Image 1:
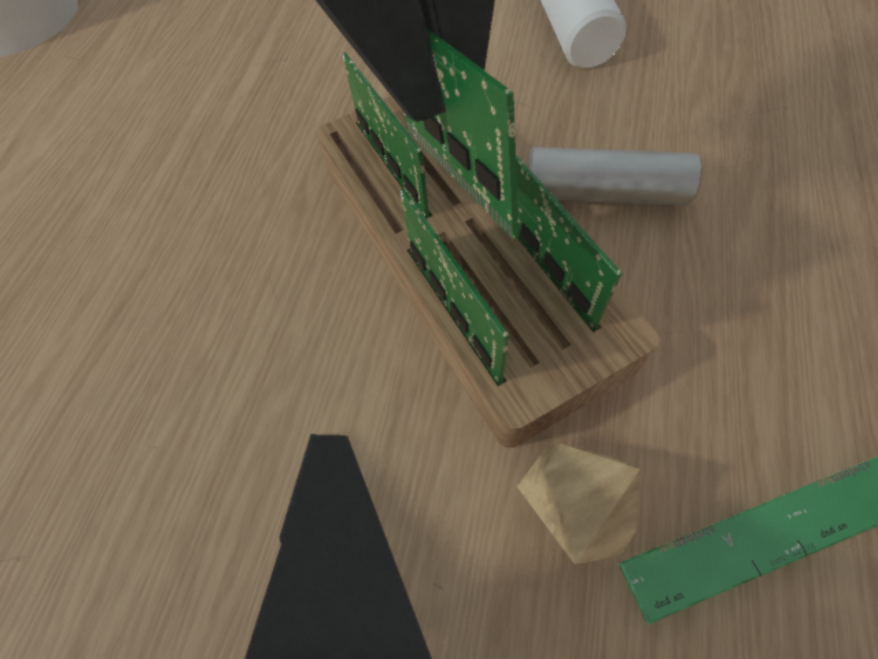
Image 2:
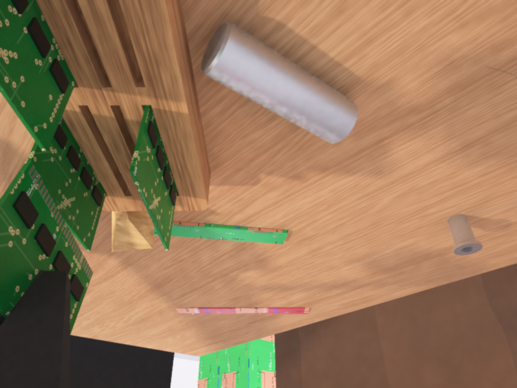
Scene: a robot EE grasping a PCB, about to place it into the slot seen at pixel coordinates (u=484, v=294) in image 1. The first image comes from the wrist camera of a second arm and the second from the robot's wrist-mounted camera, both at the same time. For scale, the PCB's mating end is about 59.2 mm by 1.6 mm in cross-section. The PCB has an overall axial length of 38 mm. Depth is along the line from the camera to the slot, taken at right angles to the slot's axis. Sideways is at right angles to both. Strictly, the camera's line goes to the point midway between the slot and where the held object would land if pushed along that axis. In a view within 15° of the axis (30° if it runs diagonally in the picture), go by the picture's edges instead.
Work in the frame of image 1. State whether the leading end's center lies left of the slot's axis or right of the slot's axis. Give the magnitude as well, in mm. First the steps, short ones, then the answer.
Leading end at (456, 178), slot at (484, 294)
Gap along the axis ≈ 43.5 mm
Pushed straight in, it lands at (459, 266)
Its miss has a component of 24.2 px left
Scale that way ≈ 2.88 px/mm
Offset = 24.2 / 2.88 = 8.4 mm
=> 8.4 mm left

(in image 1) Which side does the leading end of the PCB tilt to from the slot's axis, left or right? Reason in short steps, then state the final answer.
Leading end at (456, 178)
30 mm back along its center line: (441, 72)
If it were straight, that would be at (453, 83)
The difference has a component of 12.6 px left
At about 4.35 px/mm, that's 12.6 / 4.35 = 2.9 mm
Its back end leans asin(2.9 / 30) = 6° that way, so its leading end points right
=> right

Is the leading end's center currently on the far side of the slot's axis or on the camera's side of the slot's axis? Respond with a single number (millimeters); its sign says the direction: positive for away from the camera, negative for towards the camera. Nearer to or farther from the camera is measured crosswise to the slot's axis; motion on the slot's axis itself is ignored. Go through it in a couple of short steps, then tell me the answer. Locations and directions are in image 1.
Image 1: leading end at (456, 178), slot at (484, 294)
Image 2: leading end at (65, 225), slot at (109, 157)
Let g be the gap along the axis, d the offset away from image 1's camera, and s the offset to the right in image 1
s ≈ -8.4 mm
In image 1 it looks 32.1 mm out along the axis: 0.51 g + 0.86 d + 0.04 s = 32.1
In image 2 it looks 27.2 mm out along the axis: 0.8 g - 0.6 d + 0.04 s = 27.2
Solving: g = 43.4 mm, d = 12.0 mm
=> 12.0

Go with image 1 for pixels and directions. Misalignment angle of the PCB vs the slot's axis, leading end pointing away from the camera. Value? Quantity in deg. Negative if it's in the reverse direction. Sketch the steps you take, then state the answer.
Leading end at (456, 178)
30 mm back along its center line: (441, 72)
If it were straight, that would be at (453, 83)
The difference has a component of 13.2 px away from the camera
At about 2.92 px/mm, that's 13.2 / 2.92 = 4.5 mm
Its back end leans asin(4.5 / 30) = 9° that way, so its leading end points towards the camera
=> -9
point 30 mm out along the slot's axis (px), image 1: (486, 241)
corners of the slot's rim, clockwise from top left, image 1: (435, 235), (444, 231), (539, 362), (530, 368)
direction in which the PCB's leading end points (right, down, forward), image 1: [0.15, 0.58, 0.80]
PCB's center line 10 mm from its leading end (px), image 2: (54, 247)
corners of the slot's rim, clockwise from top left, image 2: (78, 105), (87, 105), (132, 196), (125, 196)
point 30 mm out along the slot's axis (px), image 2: (92, 214)
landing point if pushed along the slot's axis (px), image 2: (95, 135)

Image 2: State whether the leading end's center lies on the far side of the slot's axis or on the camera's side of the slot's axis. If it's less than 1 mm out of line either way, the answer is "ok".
camera's side

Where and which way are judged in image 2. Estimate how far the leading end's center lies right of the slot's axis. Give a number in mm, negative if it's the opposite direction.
-8.0

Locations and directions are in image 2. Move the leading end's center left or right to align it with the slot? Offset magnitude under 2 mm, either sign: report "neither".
right
